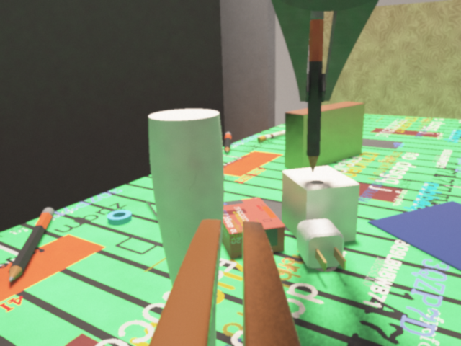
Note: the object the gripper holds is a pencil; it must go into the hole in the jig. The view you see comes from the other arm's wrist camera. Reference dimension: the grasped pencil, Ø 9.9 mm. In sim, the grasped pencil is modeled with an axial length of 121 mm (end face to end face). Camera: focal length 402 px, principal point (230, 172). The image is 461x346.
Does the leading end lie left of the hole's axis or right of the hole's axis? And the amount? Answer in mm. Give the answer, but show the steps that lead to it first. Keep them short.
Leading end at (312, 172), hole at (316, 182)
Gap along the axis ≈ 7.1 mm
Pushed straight in, it lands at (312, 181)
Its miss has a component of 4.5 px left
Scale that way ≈ 1.34 px/mm
Offset = 4.5 / 1.34 = 3.4 mm
So: 3.4 mm left
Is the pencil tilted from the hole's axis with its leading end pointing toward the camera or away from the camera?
toward
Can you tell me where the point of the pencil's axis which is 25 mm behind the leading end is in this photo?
(313, 139)
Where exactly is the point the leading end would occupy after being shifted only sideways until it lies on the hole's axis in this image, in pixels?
(317, 173)
